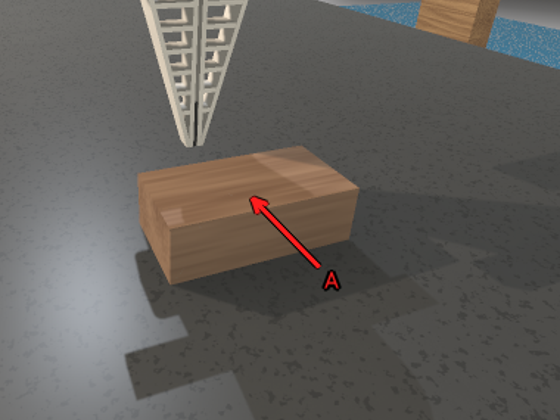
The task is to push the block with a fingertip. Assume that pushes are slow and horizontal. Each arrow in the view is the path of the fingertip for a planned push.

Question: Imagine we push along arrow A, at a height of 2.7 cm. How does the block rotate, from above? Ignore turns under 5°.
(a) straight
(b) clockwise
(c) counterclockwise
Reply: a
